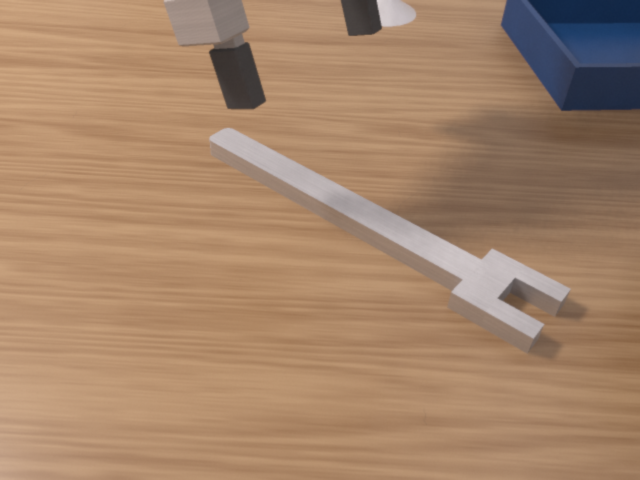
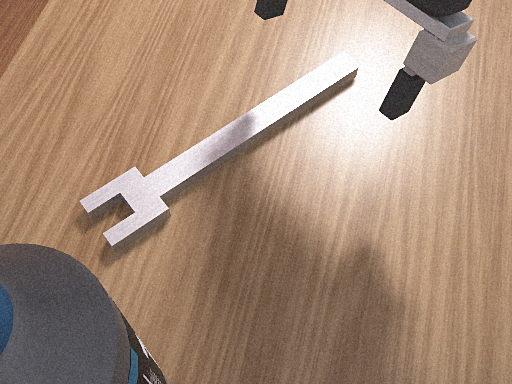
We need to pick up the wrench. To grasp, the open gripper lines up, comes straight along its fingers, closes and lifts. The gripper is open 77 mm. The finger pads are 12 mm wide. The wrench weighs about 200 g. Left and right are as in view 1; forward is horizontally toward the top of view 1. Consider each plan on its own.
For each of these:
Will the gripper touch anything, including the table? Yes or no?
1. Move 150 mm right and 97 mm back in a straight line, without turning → Yes
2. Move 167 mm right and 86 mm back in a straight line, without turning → Yes
